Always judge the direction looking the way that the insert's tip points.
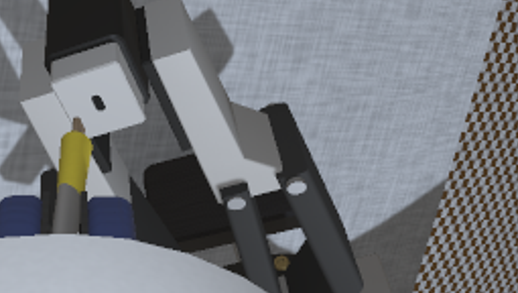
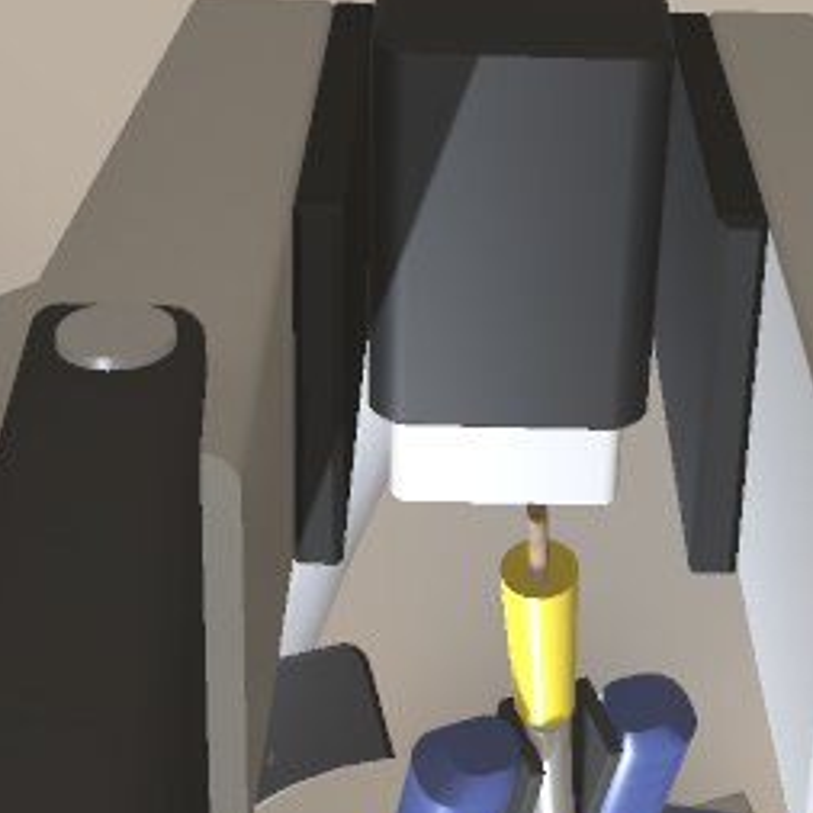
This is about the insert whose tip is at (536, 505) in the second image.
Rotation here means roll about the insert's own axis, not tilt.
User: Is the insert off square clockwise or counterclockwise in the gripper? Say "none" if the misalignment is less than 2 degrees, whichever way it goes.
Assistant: Counterclockwise
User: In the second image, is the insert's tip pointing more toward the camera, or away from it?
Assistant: Toward
